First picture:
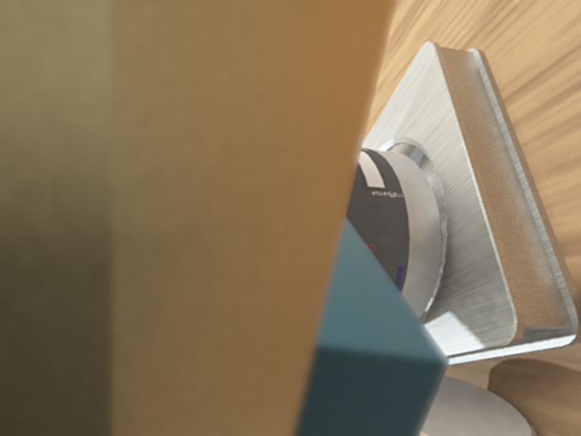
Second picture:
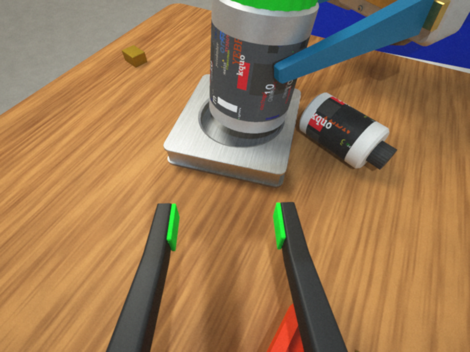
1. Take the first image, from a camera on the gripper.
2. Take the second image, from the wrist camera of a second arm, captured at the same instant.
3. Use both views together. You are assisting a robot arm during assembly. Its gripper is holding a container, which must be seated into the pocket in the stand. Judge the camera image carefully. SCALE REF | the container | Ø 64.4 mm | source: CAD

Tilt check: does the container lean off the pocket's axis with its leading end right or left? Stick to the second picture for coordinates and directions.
Left

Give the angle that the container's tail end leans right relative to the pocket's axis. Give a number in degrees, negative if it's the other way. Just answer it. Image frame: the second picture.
5

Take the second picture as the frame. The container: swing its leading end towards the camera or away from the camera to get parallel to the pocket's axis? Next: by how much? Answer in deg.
5 degrees away

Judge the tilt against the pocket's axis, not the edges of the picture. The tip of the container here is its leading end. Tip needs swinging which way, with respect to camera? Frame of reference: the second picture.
Away from the camera.

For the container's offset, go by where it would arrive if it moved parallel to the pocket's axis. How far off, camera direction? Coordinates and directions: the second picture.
2.6 mm too far from the camera.

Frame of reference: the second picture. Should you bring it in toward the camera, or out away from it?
In toward the camera
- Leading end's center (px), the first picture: (382, 242)
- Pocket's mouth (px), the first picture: (386, 235)
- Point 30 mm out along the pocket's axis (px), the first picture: (310, 231)
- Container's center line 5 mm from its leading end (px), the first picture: (370, 241)
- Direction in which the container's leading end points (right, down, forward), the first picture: [0.95, 0.05, 0.32]
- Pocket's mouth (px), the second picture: (241, 115)
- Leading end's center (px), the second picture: (247, 109)
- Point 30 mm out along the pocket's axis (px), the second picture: (242, 84)
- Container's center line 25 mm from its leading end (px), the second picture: (252, 82)
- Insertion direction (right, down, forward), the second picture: [-0.01, 0.58, 0.81]
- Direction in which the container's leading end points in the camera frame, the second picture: [-0.10, 0.65, 0.76]
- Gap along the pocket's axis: 4.0 mm
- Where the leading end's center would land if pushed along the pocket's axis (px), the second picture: (247, 113)
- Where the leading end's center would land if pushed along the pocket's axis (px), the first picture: (393, 242)

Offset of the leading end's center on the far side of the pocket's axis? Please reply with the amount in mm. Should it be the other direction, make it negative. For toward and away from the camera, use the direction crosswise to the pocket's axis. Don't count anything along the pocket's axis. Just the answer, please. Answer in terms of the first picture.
-5.1

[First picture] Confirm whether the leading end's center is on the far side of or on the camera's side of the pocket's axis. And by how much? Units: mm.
5.1 mm to the camera's side

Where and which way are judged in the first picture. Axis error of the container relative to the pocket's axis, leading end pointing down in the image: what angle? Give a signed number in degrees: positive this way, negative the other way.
-1
